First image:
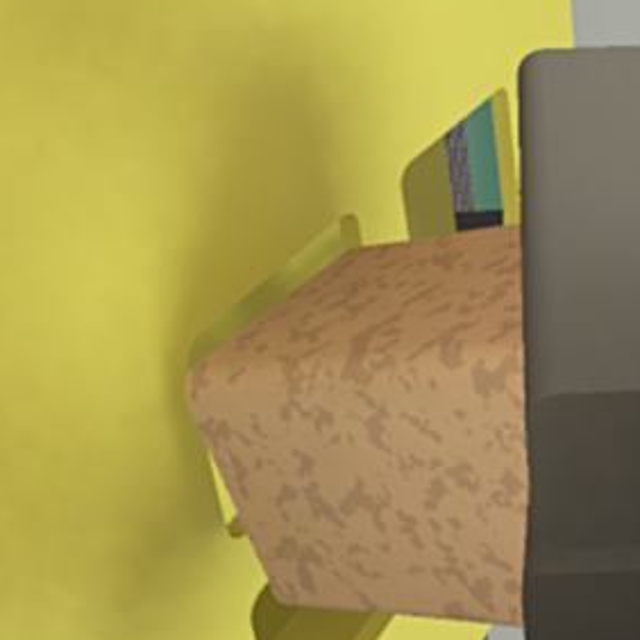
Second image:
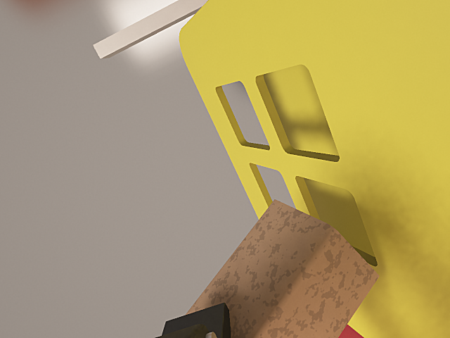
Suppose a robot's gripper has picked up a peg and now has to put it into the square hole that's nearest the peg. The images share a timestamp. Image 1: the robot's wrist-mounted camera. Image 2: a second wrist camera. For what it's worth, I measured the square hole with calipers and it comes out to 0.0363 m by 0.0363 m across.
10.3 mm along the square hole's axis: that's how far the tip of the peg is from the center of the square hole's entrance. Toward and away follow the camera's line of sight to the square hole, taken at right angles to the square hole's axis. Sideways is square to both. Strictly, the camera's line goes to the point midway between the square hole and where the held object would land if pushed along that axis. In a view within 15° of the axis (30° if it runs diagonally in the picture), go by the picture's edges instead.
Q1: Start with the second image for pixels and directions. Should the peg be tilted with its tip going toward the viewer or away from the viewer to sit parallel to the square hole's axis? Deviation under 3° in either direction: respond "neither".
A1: away

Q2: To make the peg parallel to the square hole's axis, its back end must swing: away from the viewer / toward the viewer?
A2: toward

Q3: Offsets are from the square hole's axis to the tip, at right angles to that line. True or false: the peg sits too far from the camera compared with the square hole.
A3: False

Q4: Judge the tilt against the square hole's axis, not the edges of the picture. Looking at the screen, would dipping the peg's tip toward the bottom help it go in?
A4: Yes

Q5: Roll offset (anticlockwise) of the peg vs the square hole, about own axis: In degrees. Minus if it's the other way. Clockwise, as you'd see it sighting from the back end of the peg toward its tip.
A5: -3

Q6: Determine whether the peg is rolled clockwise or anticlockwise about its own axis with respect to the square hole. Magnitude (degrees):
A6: clockwise, 3°

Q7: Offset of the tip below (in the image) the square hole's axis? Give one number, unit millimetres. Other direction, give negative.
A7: 3.4

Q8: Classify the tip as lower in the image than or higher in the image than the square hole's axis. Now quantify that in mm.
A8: lower, 3.4 mm
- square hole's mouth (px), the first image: x=297, y=367
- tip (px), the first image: x=326, y=412
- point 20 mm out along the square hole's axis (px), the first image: x=403, y=401
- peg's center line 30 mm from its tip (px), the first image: x=481, y=406
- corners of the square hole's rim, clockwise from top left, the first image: x=182, y=347, x=356, y=205, x=385, y=383, x=232, y=549
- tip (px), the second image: x=323, y=235
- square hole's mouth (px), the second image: x=332, y=218
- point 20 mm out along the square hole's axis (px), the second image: x=296, y=244
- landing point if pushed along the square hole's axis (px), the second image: x=342, y=221
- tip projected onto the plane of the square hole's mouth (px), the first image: x=271, y=393

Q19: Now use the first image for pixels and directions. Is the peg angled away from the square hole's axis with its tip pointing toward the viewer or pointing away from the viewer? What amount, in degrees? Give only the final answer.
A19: away, 16°

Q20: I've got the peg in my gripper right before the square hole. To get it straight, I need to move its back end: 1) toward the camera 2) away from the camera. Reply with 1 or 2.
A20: 2
